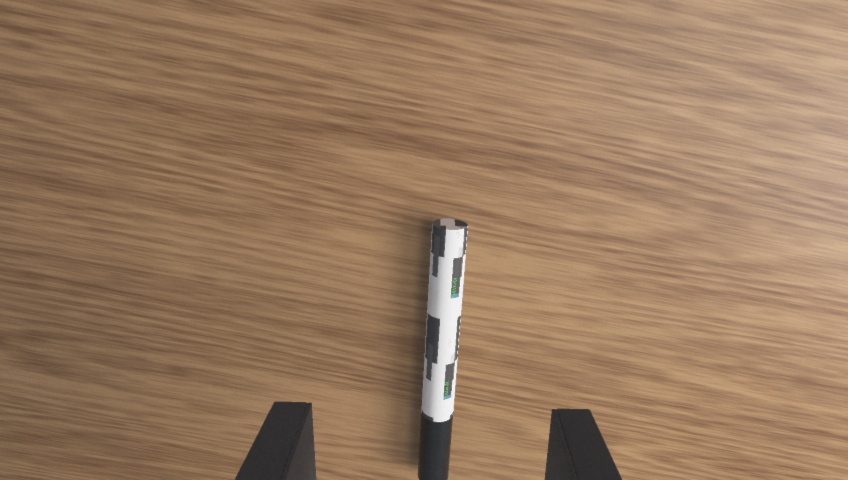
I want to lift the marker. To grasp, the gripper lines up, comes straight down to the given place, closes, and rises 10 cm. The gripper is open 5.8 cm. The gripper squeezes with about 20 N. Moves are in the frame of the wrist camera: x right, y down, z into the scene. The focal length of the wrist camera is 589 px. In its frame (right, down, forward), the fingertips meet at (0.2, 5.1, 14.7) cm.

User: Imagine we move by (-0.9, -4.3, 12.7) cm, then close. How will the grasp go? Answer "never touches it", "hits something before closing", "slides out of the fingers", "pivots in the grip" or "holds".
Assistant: holds

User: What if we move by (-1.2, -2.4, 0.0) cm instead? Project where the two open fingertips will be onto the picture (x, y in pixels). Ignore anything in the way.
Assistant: (268, 346) and (501, 352)

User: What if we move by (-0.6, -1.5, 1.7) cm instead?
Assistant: (302, 368) and (511, 373)

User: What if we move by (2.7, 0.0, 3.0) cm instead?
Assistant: (422, 408) and (616, 413)

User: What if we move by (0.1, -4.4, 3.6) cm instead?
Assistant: (339, 261) and (526, 265)

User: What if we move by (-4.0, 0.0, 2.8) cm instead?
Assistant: (196, 410) and (391, 415)

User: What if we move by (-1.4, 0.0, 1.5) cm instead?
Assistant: (272, 423) and (483, 428)
